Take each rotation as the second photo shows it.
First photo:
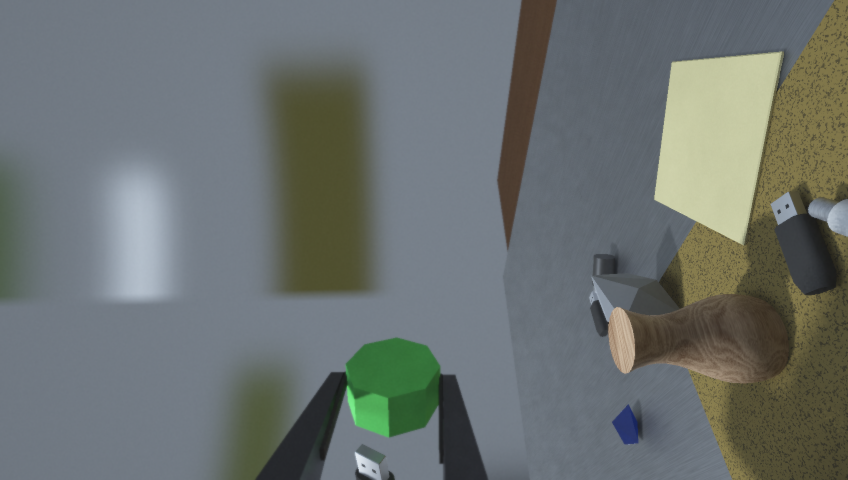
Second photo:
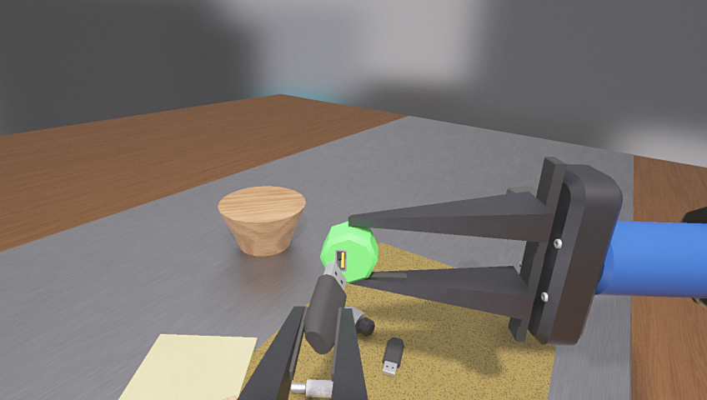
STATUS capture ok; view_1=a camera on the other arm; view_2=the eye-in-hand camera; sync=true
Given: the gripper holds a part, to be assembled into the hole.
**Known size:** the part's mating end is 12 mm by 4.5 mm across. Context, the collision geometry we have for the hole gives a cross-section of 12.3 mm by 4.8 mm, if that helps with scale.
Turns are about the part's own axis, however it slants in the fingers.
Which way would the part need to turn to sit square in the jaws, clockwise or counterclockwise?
Clockwise
